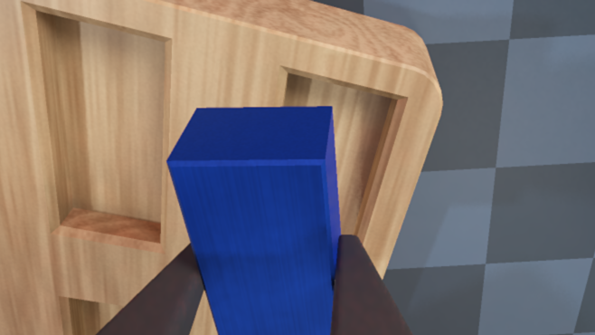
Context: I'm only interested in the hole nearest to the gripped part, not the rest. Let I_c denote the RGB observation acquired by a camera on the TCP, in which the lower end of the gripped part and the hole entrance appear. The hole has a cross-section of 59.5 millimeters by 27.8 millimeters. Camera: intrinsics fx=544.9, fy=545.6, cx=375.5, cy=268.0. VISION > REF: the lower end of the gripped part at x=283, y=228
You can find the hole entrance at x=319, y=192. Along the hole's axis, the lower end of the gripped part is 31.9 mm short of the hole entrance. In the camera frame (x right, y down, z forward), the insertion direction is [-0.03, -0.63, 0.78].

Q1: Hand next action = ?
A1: Tilt the gripped part's back end 2 degrees to the near side, pivoting on its leading end. Twist it 16 degrees clockwise, as seen from its back end. Move the gripped part 8 mm right and 9 mm to the far side. Then push it straight in.
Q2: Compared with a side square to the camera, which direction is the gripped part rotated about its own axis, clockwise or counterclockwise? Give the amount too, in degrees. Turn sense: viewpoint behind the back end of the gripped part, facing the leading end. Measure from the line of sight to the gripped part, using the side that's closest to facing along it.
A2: 16 degrees counterclockwise
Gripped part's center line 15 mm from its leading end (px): x=274, y=274
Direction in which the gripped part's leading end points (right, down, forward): [0.00, -0.65, 0.76]
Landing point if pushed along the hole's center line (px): x=295, y=159
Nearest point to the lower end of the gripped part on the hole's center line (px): x=313, y=264
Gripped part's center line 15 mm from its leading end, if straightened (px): x=276, y=272
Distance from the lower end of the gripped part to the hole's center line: 12 mm
